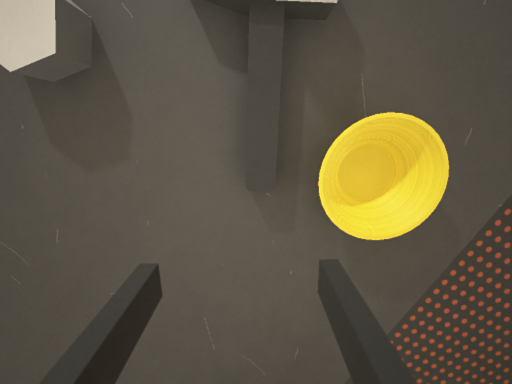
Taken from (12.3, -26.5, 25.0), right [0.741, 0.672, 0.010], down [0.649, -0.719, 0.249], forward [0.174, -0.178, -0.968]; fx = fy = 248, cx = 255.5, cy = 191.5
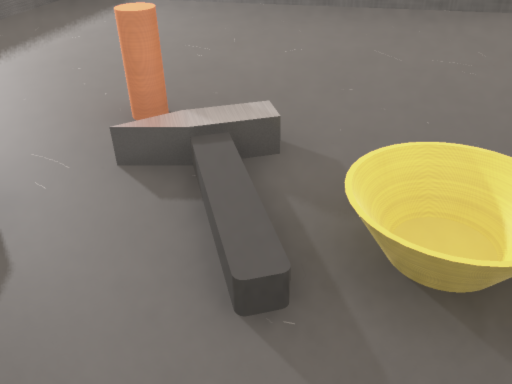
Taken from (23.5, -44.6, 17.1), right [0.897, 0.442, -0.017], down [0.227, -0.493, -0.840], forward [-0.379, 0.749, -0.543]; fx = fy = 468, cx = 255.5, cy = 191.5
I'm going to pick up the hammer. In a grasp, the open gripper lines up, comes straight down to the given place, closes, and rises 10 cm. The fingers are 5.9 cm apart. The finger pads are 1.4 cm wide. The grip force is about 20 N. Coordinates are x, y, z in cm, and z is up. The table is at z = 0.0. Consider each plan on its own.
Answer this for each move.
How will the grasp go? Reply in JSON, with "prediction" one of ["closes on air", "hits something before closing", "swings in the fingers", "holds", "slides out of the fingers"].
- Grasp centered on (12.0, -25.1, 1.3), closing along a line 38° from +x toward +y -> {"prediction": "swings in the fingers"}
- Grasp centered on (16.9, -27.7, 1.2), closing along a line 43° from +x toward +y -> {"prediction": "hits something before closing"}
